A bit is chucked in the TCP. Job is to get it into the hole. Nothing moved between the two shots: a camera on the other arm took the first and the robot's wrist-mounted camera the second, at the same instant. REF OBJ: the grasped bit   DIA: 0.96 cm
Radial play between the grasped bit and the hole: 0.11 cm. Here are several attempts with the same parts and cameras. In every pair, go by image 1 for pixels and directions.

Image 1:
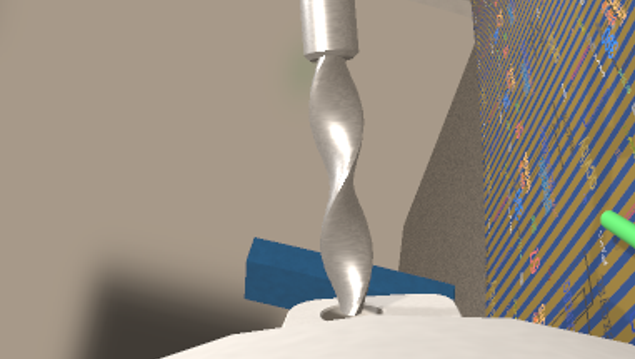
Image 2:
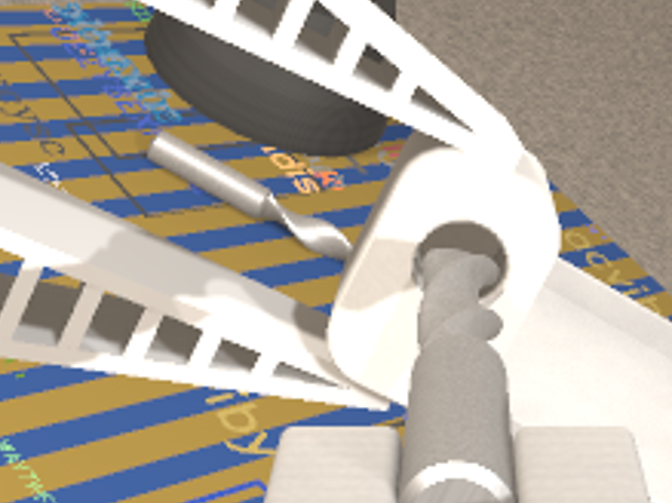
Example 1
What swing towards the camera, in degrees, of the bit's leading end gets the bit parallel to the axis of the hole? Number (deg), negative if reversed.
1

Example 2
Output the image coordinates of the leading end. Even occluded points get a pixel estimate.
[351, 307]

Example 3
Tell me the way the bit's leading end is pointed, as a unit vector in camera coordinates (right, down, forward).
[0.07, 0.94, 0.32]

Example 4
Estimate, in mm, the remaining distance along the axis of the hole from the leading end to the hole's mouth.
0.9 mm

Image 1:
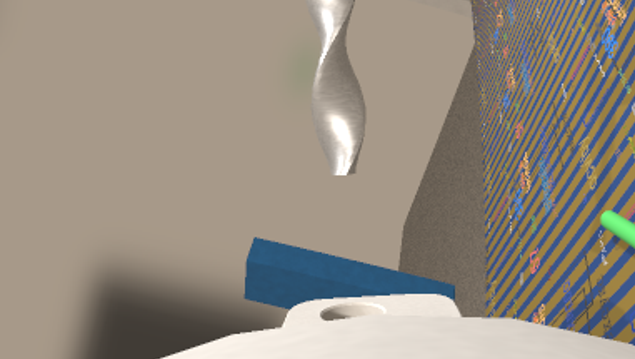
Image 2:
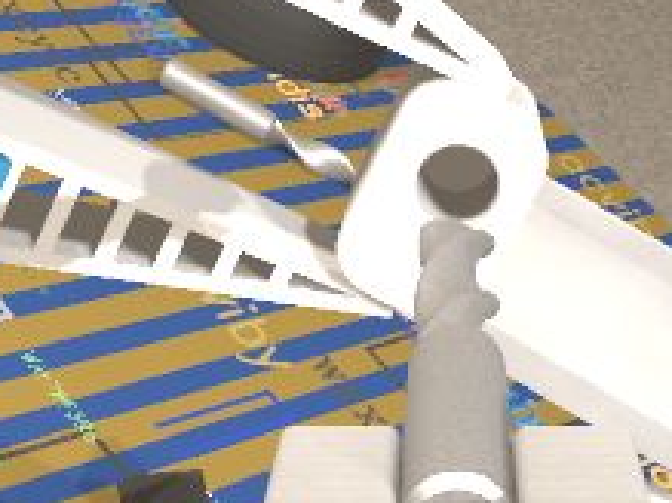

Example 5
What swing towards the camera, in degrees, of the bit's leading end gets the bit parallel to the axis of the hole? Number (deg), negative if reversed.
0

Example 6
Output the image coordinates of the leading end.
[343, 173]

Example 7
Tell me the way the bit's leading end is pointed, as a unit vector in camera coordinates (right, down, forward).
[0.07, 0.95, 0.31]

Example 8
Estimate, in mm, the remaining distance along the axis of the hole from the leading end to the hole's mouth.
26.0 mm

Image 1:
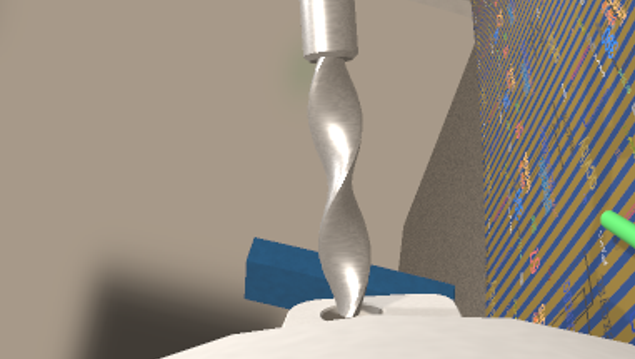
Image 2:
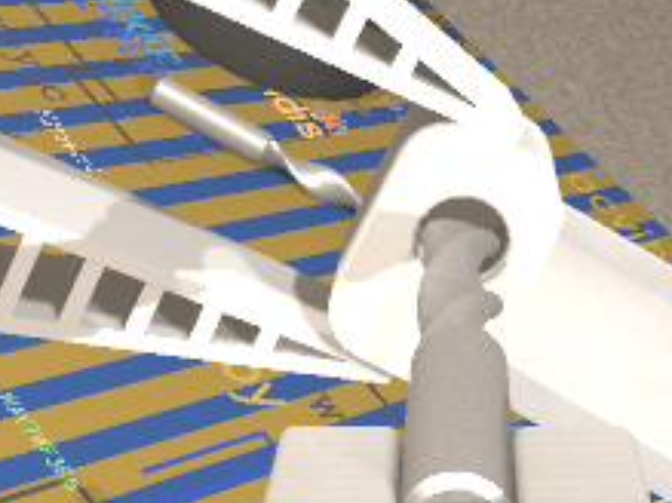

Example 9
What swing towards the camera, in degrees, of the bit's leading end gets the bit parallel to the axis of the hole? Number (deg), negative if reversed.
0

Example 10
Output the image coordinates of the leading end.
[348, 309]

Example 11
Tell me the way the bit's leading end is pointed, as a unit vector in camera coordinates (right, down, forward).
[0.07, 0.95, 0.31]

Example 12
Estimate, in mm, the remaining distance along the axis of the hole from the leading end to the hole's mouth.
0.7 mm

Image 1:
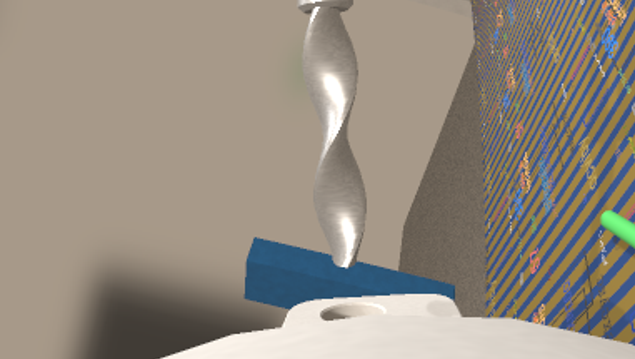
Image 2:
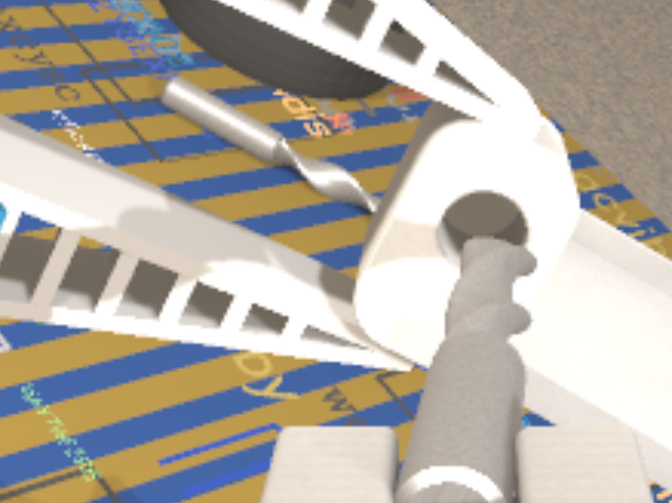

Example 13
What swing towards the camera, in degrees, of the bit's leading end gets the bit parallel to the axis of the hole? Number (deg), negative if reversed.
5

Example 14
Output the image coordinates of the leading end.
[344, 259]

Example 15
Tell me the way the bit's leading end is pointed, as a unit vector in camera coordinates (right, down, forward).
[0.07, 0.92, 0.38]

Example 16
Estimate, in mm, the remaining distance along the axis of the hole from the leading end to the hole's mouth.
9.8 mm

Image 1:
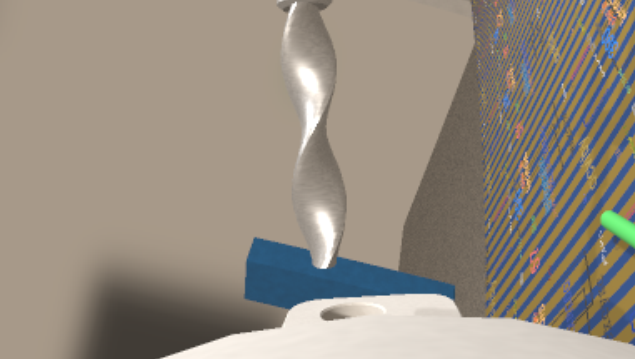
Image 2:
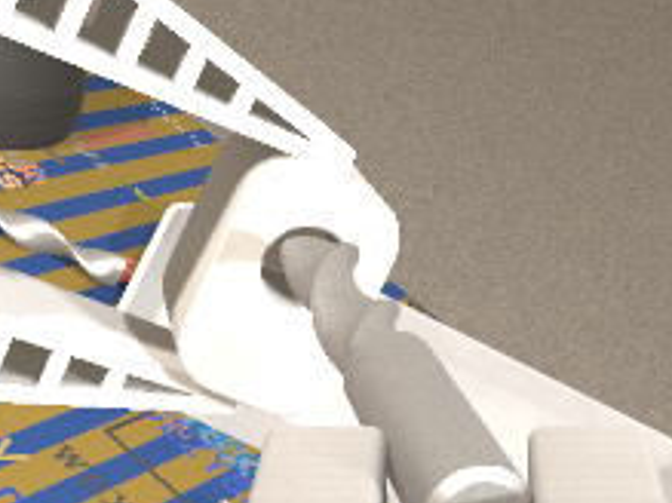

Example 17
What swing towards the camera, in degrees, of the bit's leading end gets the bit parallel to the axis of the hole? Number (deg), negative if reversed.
0

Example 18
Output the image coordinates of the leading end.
[324, 262]

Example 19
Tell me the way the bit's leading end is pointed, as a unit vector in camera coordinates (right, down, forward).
[0.07, 0.95, 0.31]

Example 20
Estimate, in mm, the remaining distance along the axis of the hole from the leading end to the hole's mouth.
10.4 mm
